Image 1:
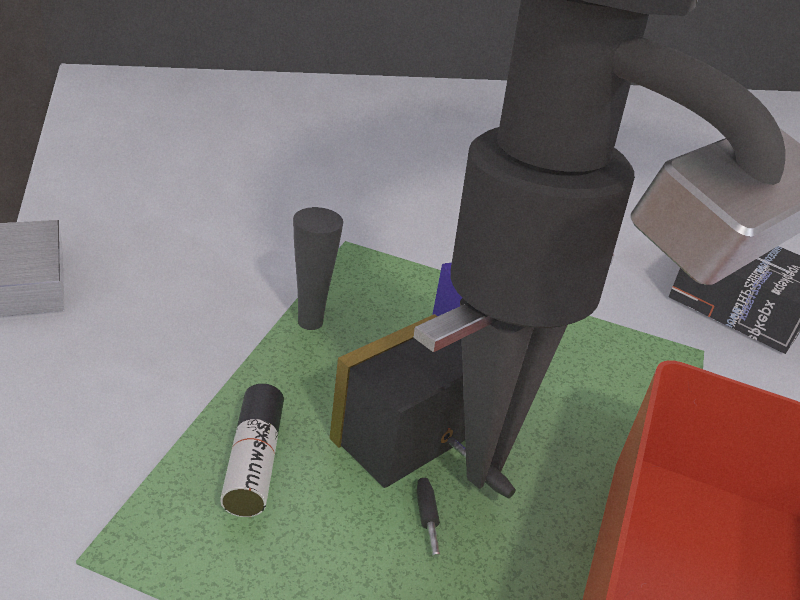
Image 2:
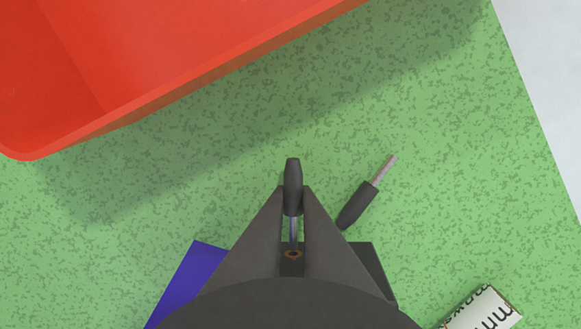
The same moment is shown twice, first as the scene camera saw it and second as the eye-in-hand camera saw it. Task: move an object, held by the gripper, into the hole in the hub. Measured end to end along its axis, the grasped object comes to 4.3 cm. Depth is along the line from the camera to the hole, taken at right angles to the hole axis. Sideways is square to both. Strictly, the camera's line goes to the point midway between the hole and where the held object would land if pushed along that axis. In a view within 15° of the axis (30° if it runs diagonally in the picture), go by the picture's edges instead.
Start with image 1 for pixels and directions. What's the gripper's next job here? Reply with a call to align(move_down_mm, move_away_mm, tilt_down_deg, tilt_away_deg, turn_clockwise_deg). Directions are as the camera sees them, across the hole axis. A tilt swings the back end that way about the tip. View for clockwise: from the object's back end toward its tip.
align(-0.2, -0.2, 0, 0, 0)
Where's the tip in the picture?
(449, 438)
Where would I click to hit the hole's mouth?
(446, 436)
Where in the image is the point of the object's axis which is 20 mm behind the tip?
(477, 463)
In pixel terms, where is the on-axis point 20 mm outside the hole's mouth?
(474, 460)
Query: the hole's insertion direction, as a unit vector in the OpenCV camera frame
[-0.66, -0.51, 0.55]
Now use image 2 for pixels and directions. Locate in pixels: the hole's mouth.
(293, 253)
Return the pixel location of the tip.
(293, 249)
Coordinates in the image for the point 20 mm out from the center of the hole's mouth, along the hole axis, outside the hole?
(293, 213)
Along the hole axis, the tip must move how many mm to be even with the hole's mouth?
2 mm
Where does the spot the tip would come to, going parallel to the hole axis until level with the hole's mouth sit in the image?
(293, 253)
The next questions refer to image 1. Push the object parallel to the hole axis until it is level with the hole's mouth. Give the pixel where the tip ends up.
(446, 436)
